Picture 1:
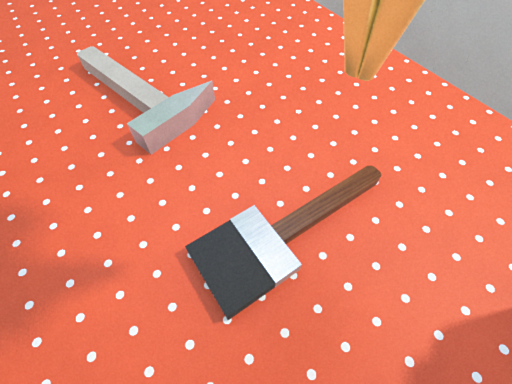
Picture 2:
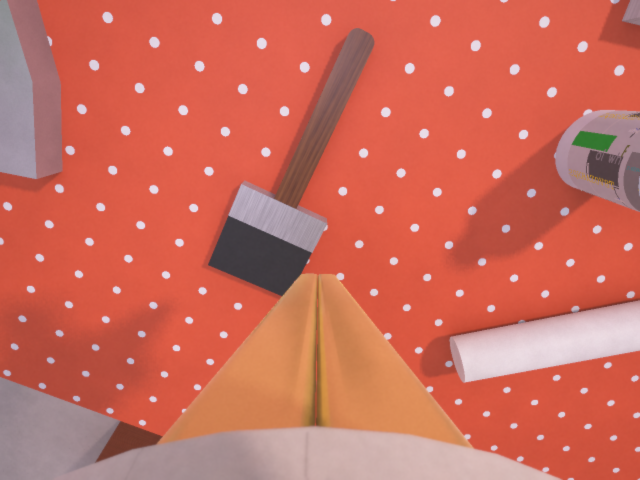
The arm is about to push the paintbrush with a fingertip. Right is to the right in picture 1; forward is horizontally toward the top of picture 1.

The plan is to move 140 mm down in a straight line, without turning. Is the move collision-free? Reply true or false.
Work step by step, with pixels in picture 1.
Path of the gripper's tip: (358, 75) to (312, 225)
Height above the table: 166 mm to 26 mm
Nothing is in the way.
Answer: true
